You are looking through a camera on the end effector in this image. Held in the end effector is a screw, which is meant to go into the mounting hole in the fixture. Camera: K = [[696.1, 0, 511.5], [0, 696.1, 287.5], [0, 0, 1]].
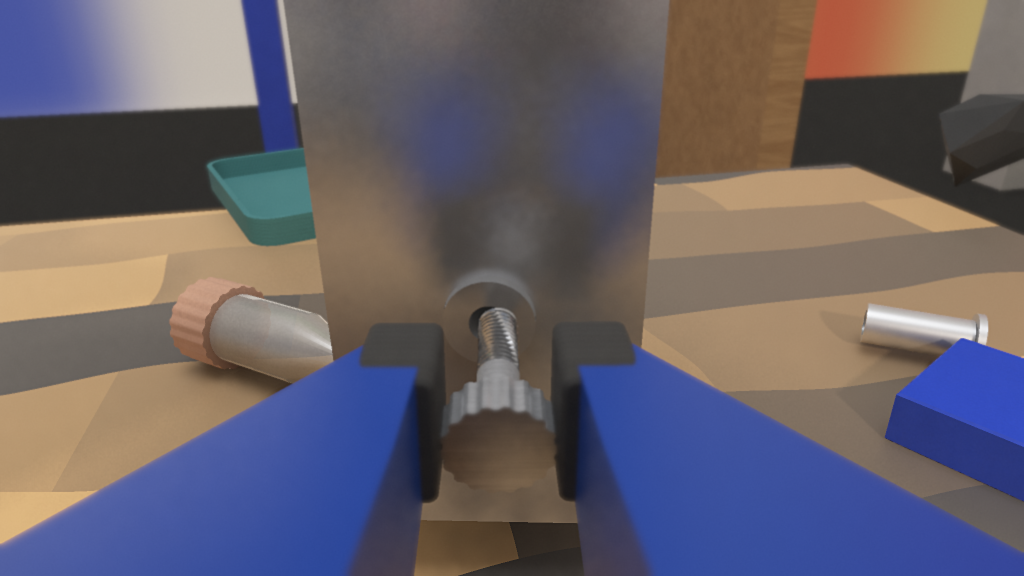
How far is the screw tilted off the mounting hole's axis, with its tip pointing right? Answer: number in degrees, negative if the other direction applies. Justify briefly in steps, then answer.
Tip at (498, 322)
20 mm back along its center line: (498, 412)
If it were straight, that would be at (489, 397)
The difference has a component of 11.1 px right
At about 7.83 px/mm, that's 11.1 / 7.83 = 1.4 mm
Its tail end leans asin(1.4 / 20) = 4° that way, so its tip points left
Final answer: -4

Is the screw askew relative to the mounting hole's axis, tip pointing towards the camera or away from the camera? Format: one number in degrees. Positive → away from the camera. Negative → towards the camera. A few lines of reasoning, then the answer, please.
Tip at (498, 322)
20 mm back along its center line: (498, 412)
If it were straight, that would be at (489, 397)
The difference has a component of 14.0 px away from the camera
At about 6.5 px/mm, that's 14.0 / 6.5 = 2.2 mm
Its tail end leans asin(2.2 / 20) = 6° that way, so its tip points towards the camera
Final answer: -6

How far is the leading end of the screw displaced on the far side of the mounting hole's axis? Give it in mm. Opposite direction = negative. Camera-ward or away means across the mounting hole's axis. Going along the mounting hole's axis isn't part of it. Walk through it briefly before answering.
Tip at (498, 322), mounting hole at (488, 324)
Gap along the axis ≈ 4.2 mm
Pushed straight in, it lands at (499, 310)
Its miss has a component of 15.0 px towards the camera
Scale that way ≈ 5.55 px/mm
Offset = 15.0 / 5.55 = 2.7 mm
Final answer: -2.7

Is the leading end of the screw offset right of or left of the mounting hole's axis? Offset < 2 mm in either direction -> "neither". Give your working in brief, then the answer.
Tip at (498, 322), mounting hole at (488, 324)
Gap along the axis ≈ 4.2 mm
Pushed straight in, it lands at (499, 310)
Its miss has a component of 9.0 px right
Scale that way ≈ 6.29 px/mm
Offset = 9.0 / 6.29 = 1.4 mm
Final answer: neither
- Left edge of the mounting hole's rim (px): (468, 321)
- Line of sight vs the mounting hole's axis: 29 deg
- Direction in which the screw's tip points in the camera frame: [-0.02, -0.53, 0.85]
